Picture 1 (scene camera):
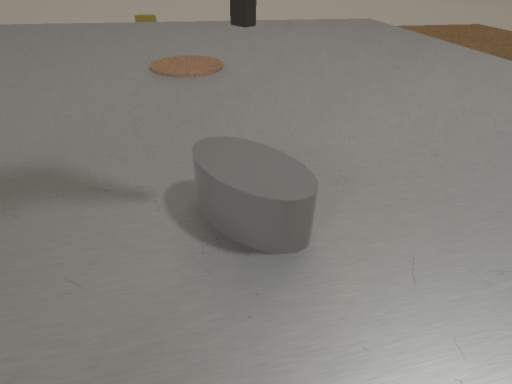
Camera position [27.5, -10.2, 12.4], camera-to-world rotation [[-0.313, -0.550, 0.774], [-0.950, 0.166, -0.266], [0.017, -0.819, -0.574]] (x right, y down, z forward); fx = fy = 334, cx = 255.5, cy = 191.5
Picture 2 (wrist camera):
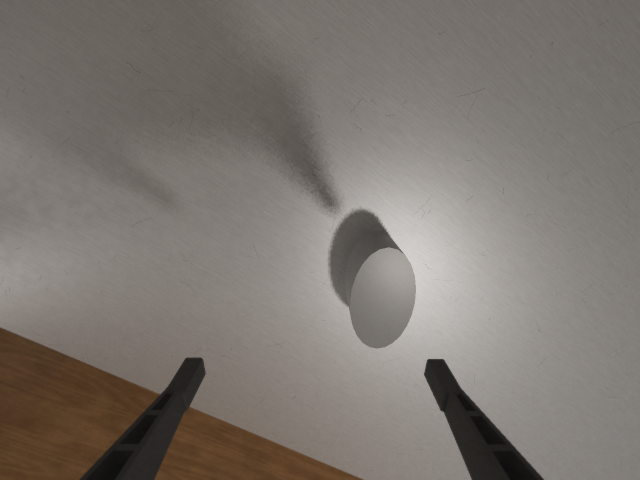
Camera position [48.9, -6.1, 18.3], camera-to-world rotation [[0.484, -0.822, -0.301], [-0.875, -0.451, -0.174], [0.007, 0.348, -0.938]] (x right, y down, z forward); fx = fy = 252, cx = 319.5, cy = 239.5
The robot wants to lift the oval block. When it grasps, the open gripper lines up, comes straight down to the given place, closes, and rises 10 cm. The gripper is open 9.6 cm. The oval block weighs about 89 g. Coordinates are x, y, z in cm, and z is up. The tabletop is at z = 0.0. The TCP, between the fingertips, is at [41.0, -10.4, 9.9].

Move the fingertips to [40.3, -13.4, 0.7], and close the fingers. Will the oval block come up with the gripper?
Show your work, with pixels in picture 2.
Open fingertips: [285, 291] and [404, 292]
Their height above the table: 0.7 cm
Way in: clear.
The fingers overlap it by 2.7 cm from their tips.
Width at the pads: 4.4 cm
Once gripped, the pads press on it about 10° from head-on.
Weight: about 89 g
Center of mass: [377, 289], 0.9 cm horizontally from the middle of where it's gripped
The pads can hold that.
Answer: Yes
